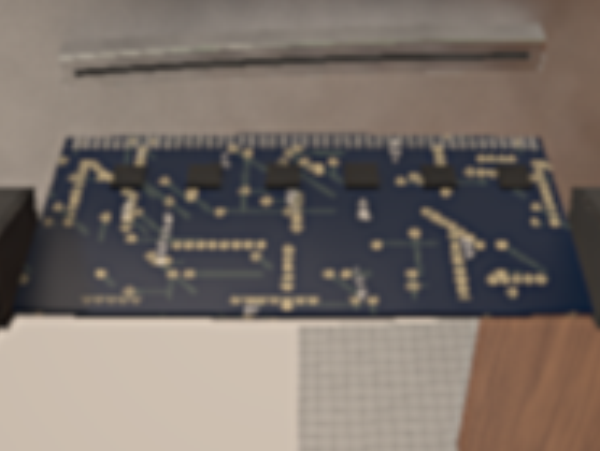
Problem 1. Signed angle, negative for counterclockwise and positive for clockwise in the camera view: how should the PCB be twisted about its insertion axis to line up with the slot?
-3°
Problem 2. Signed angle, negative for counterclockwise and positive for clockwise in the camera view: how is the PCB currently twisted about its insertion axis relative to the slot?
3°
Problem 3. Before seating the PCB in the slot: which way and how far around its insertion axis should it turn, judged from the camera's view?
counterclockwise 3°
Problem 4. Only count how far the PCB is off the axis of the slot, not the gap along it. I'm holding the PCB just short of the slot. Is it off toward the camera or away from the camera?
It's off away from the camera.
